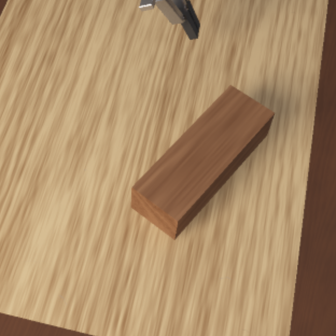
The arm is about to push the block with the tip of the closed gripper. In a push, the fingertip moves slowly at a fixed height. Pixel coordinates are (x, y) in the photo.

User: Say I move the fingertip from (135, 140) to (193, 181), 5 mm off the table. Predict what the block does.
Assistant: It slides, and turns counterclockwise by about 25° (seen from above).

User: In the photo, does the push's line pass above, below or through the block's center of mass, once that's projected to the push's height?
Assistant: Below it
